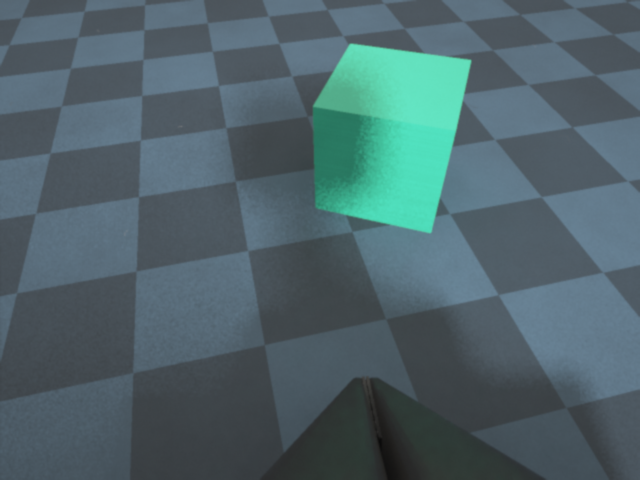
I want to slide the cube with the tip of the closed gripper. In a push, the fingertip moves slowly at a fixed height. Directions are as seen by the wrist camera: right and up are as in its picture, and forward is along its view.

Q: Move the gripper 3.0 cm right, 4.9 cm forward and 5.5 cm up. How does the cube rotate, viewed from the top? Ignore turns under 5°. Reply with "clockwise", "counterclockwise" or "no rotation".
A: counterclockwise

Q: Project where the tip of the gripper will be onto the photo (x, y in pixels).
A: (439, 193)
